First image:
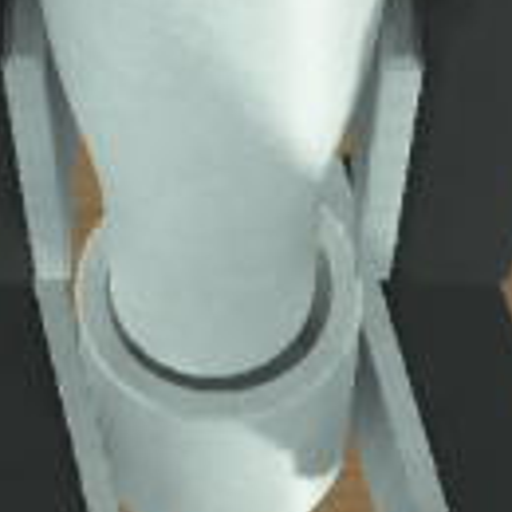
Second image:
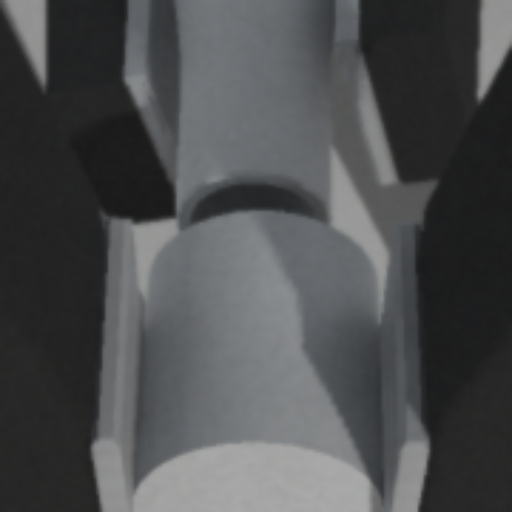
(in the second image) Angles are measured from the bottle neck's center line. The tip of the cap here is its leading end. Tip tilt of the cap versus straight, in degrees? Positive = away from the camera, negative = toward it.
+3°

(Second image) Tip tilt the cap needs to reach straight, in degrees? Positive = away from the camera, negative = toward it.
-3°

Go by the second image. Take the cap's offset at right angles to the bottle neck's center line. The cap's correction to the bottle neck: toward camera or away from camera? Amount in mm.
Toward camera, 1 mm.

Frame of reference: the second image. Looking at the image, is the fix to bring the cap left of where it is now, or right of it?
The fix is to bring it left.

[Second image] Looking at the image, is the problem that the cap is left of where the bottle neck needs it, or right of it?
It's right of it.
